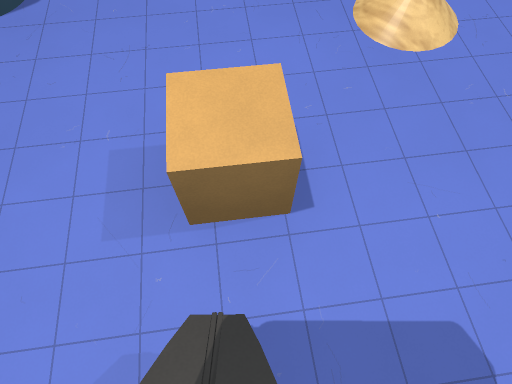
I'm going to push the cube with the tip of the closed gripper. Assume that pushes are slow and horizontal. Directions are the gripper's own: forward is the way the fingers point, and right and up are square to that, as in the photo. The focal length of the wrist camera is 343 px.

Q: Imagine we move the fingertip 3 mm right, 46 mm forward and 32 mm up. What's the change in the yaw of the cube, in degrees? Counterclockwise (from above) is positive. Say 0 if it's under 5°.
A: 0

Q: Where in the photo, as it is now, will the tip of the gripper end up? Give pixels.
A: (233, 162)

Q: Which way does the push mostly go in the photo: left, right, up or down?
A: up
